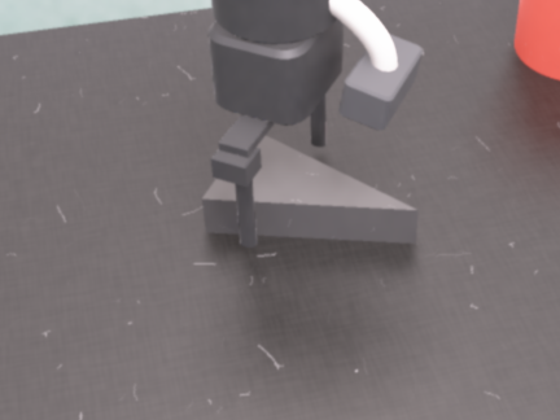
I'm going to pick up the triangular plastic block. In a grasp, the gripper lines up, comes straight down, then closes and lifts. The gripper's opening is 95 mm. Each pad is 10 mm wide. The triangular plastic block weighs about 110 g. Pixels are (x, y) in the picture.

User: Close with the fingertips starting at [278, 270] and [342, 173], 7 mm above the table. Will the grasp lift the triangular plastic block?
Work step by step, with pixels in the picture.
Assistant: Way in: clear.
The fingers overlap it by 20 mm from their tips.
Width at the pads: 37 mm
Once gripped, the pads press on it about 15° from head-on.
Weight: about 110 g
Center of mass: [290, 194], 18 mm horizontally from the middle of where it's gripped
The pads can hold that.
Answer: Yes
